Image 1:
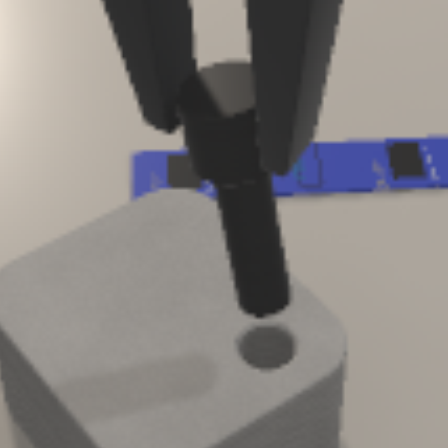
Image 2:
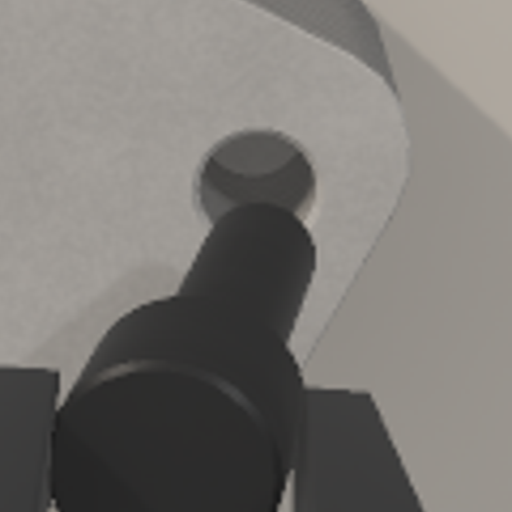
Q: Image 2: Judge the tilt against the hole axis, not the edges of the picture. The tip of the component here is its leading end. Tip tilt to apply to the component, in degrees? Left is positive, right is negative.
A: +9°

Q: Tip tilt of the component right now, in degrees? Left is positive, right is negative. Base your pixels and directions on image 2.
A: -9°

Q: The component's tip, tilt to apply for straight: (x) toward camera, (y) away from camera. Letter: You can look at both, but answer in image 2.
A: x

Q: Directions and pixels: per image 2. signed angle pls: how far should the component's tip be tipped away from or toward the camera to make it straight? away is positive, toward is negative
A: -2°

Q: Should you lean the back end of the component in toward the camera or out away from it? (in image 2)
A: away

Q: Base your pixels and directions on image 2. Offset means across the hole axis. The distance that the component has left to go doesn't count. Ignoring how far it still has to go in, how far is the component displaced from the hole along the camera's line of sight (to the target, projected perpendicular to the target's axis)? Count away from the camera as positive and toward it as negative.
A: +1 mm

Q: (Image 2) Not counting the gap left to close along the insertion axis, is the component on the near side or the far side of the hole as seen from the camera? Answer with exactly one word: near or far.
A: far

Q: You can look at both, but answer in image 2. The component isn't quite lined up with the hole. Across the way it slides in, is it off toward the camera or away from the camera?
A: away
